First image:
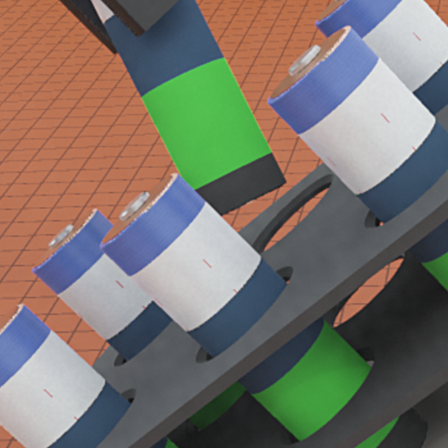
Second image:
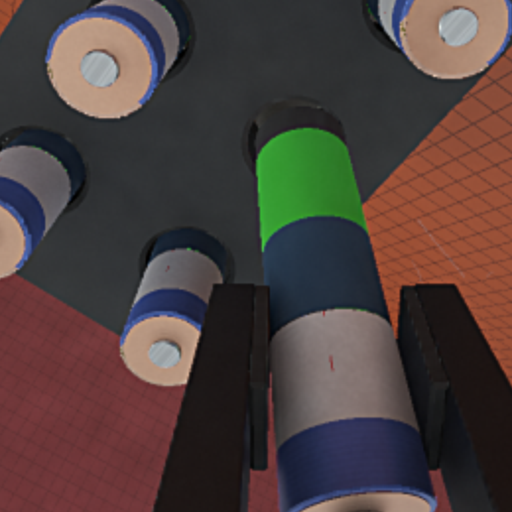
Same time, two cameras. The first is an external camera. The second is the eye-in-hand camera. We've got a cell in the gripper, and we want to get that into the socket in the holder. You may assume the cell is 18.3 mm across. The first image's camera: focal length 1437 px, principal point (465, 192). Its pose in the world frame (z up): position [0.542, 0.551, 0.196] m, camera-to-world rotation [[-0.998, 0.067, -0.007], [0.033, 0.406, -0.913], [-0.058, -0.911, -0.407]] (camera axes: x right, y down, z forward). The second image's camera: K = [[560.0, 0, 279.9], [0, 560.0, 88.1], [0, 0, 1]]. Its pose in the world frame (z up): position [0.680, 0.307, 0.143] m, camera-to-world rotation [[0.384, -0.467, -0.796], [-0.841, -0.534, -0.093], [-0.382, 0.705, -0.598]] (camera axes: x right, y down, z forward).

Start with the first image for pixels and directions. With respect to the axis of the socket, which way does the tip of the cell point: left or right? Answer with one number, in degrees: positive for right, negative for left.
-17.8
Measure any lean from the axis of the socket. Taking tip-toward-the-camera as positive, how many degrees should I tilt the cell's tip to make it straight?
-8.7 degrees
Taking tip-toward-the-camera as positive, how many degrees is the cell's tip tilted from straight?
8.7 degrees
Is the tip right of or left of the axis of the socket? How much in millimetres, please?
Left, 4.8 mm
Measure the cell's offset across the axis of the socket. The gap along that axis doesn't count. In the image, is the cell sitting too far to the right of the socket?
No
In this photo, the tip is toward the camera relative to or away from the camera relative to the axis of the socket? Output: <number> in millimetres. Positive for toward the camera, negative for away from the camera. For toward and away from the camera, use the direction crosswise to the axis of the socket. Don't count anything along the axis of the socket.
0.0
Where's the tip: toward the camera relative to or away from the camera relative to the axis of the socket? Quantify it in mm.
0.0 mm
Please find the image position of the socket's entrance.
(291, 214)
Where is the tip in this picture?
(246, 203)
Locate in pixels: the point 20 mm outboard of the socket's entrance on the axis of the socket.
(221, 143)
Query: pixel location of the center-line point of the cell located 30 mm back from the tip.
(178, 69)
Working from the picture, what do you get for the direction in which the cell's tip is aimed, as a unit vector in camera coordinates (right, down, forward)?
[0.44, 0.89, 0.07]
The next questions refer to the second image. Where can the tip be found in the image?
(299, 139)
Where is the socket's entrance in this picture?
(293, 144)
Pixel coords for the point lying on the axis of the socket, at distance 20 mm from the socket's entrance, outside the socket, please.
(295, 187)
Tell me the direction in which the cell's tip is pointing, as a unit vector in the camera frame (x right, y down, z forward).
[-0.08, -0.60, 0.79]
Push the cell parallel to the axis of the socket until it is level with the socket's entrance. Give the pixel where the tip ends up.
(298, 125)
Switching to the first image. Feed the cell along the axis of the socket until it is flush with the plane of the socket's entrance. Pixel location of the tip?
(274, 231)
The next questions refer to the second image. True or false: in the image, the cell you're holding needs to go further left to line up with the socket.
True
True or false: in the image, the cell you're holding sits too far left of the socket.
False
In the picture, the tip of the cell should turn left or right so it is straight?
right
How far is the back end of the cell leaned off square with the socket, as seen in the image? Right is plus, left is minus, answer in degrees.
3.2°
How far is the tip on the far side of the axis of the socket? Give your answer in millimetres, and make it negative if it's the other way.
-4.7
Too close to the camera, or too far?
Too close.
